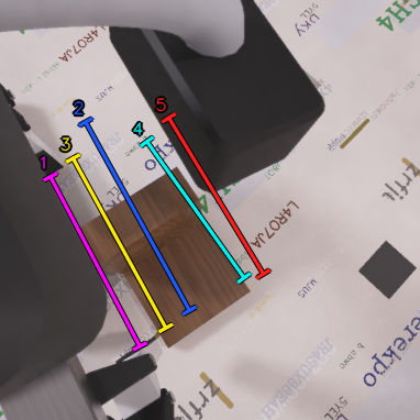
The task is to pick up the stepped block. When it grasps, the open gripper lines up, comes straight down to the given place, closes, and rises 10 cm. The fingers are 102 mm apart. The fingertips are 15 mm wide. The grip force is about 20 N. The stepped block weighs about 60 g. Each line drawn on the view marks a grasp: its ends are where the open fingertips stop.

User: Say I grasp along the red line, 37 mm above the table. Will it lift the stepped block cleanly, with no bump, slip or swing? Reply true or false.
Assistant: false
